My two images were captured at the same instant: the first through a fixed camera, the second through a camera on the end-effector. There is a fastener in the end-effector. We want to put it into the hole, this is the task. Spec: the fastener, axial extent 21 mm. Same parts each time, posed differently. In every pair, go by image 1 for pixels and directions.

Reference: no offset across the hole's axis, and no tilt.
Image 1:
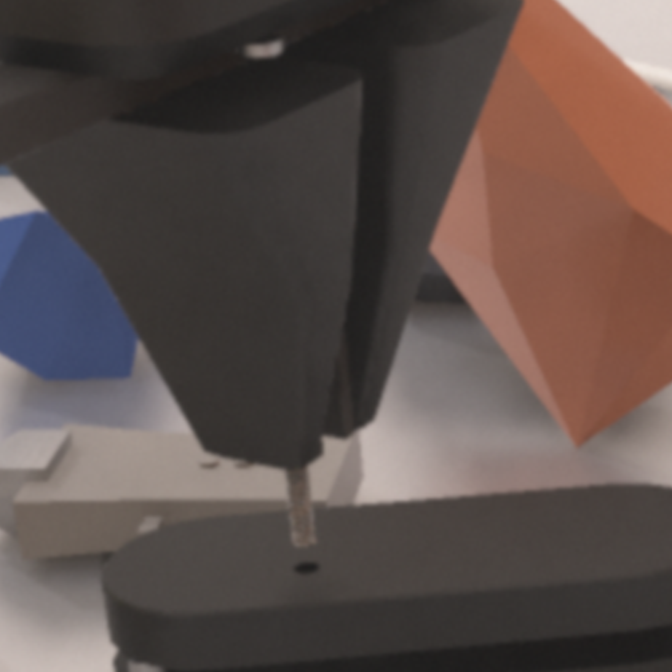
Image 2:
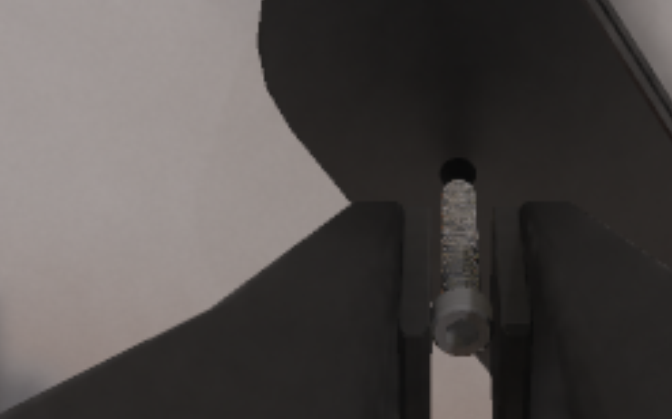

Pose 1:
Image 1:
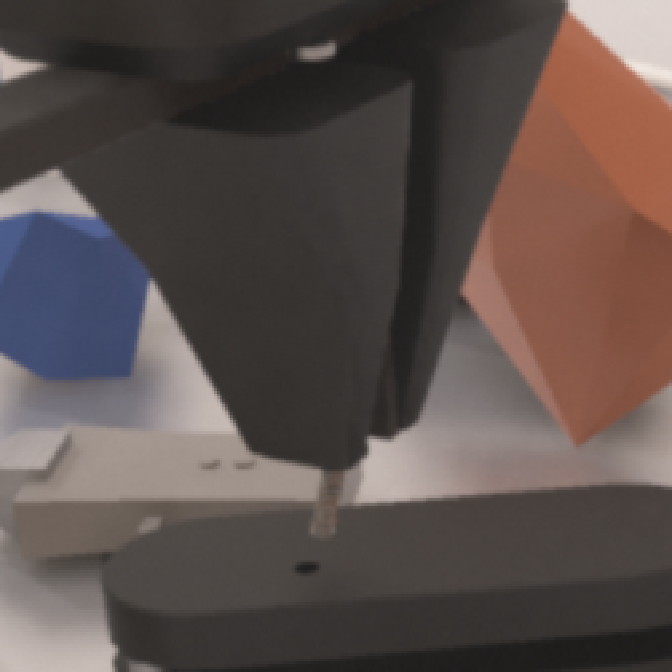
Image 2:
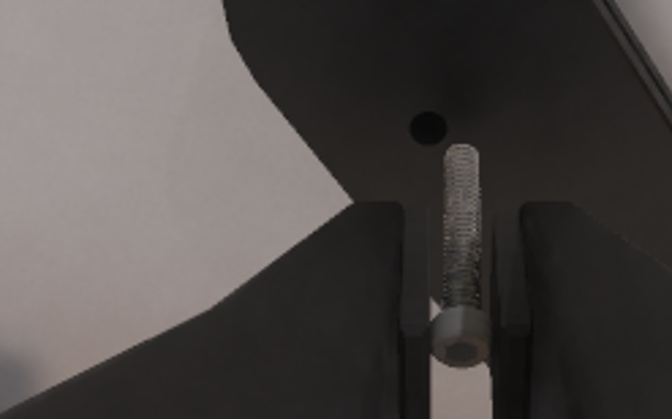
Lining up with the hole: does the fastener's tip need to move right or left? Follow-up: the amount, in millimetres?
left, 2 mm
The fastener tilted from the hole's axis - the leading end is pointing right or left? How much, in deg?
left, 12.9°
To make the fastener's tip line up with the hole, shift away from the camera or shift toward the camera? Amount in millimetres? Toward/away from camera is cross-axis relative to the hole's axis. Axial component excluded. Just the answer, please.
toward, 2 mm
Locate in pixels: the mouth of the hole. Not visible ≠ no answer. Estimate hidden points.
(306, 567)
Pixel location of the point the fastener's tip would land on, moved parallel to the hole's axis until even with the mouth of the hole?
(324, 559)

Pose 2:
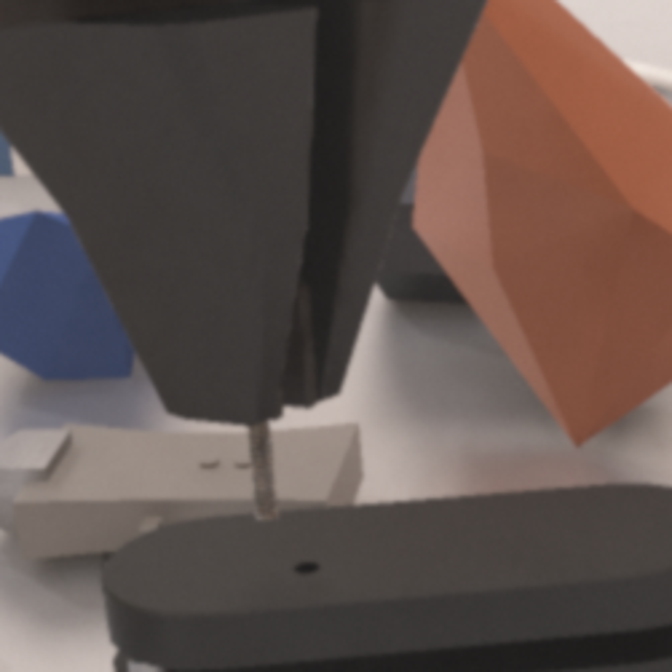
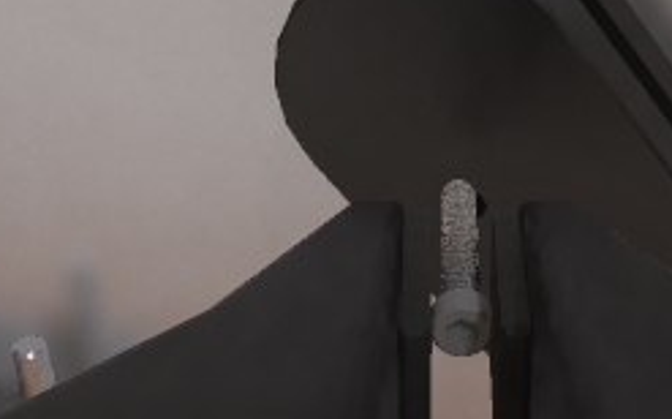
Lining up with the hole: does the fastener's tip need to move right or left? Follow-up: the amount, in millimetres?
right, 4 mm
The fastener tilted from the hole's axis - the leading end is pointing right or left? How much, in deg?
left, 1.3°
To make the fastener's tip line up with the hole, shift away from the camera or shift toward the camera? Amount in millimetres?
toward, 3 mm
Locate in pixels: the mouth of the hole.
(306, 567)
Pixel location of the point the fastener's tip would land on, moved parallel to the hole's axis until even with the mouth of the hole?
(271, 559)

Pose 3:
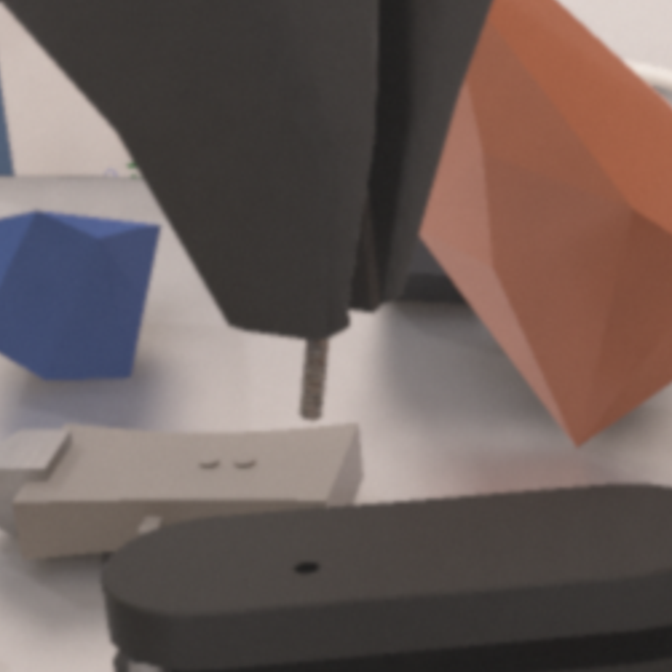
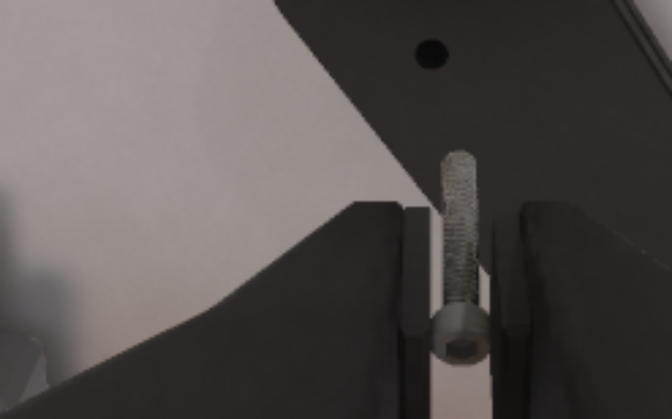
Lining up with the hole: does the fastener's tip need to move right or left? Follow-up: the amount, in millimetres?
left, 2 mm
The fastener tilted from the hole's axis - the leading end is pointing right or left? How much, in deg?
left, 9.2°
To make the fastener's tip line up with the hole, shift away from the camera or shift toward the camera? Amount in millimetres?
toward, 1 mm
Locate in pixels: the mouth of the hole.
(306, 567)
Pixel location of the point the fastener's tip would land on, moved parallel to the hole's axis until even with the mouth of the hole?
(325, 561)

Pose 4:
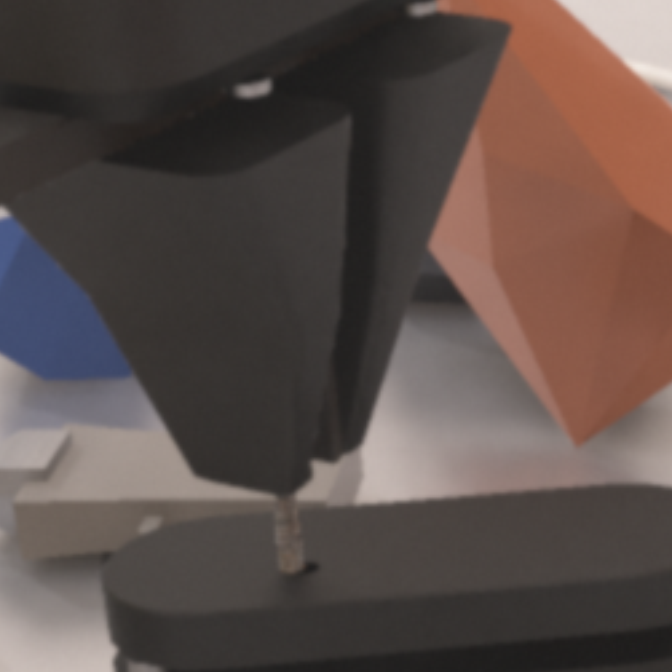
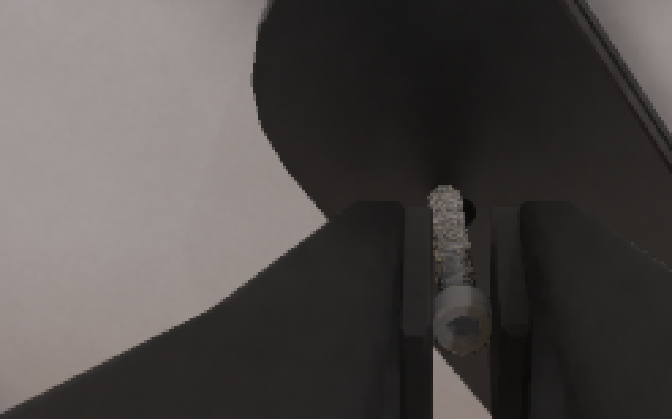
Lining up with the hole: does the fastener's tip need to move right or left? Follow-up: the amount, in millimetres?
right, 2 mm
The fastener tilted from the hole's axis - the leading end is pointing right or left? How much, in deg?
left, 0.2°
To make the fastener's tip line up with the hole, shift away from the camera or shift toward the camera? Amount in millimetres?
0 mm
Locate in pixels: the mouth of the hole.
(306, 567)
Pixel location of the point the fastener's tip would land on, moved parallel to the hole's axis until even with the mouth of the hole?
(292, 569)

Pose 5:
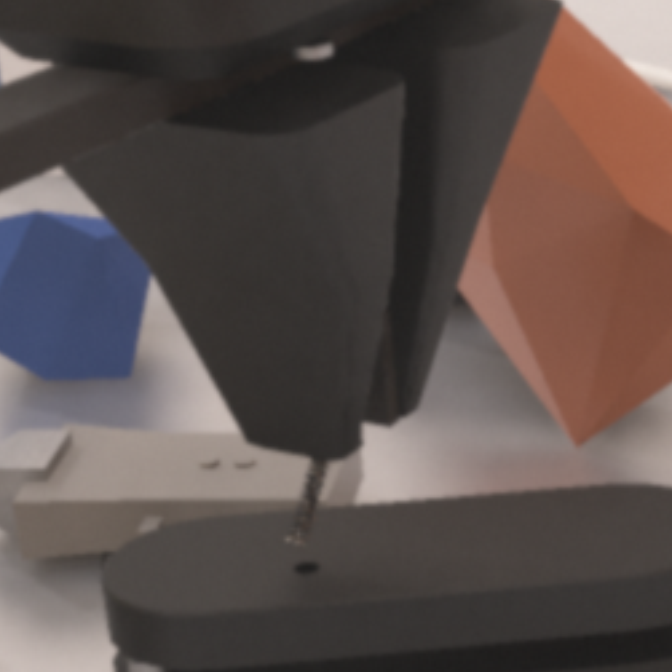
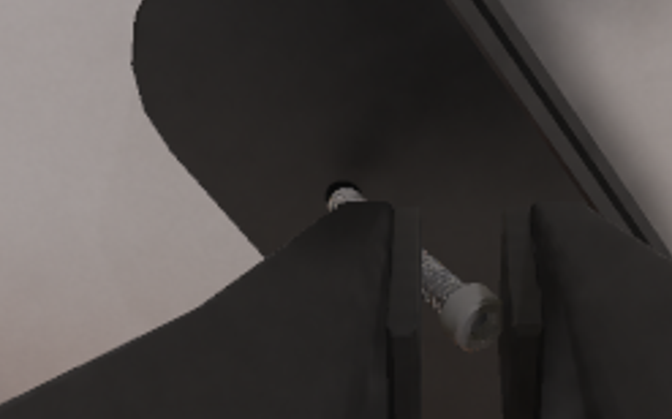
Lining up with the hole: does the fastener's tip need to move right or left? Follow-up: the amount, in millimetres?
right, 1 mm
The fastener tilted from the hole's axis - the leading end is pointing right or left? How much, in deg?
left, 21.4°
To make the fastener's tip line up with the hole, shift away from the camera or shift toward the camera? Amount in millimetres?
toward, 1 mm
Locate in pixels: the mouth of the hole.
(306, 567)
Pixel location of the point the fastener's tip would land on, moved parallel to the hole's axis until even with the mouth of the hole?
(299, 565)
